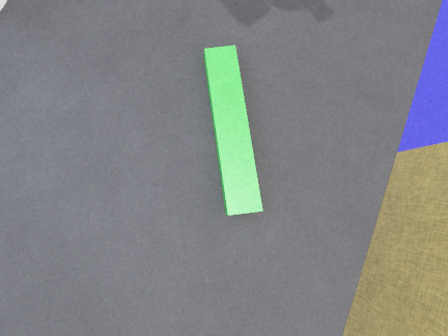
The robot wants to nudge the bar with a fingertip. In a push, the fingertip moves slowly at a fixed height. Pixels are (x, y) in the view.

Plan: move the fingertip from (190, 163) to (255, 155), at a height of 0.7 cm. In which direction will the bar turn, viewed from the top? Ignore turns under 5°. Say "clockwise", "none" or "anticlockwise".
anticlockwise
